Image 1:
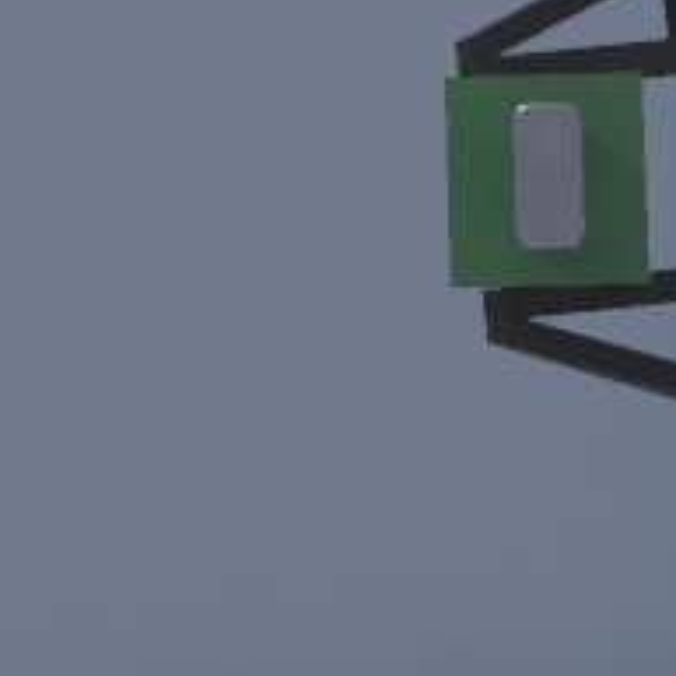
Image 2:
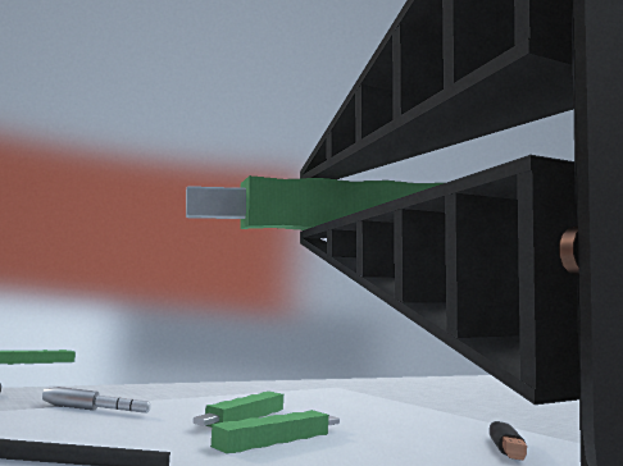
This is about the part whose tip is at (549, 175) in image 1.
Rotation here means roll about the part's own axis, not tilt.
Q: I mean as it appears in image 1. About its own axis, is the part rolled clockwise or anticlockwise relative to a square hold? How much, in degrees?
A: 5° clockwise
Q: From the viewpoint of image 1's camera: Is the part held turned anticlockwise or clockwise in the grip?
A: clockwise
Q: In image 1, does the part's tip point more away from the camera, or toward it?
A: toward
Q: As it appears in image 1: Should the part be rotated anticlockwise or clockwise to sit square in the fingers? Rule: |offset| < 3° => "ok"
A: anticlockwise
